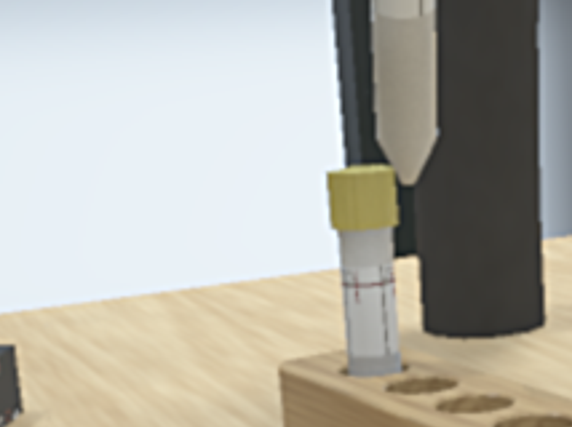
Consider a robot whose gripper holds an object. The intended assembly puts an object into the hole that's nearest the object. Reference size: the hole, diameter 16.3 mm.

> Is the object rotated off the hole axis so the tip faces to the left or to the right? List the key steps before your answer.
Tip at (408, 180)
30 mm back along its center line: (404, 54)
If it were straight, that would be at (398, 38)
The difference has a component of 5.1 px to the right
At about 4.87 px/mm, that's 5.1 / 4.87 = 1.0 mm
Its upper end leans asin(1.0 / 30) = 2° that way, so its tip points to the left
Answer: Left
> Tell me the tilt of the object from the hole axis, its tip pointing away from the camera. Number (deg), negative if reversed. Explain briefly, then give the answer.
If it were straight, the object would be seen about 84° from end-on
It's seen about 57° from end-on
Its upper end leans 84 - 57 = 27° nearer to the camera, so its tip points further from the camera
Answer: 27
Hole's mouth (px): (421, 384)
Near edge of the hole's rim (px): (422, 393)
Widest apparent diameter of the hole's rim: 73 px
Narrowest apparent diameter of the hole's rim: 18 px
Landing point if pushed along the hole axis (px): (422, 383)
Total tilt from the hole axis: 27°
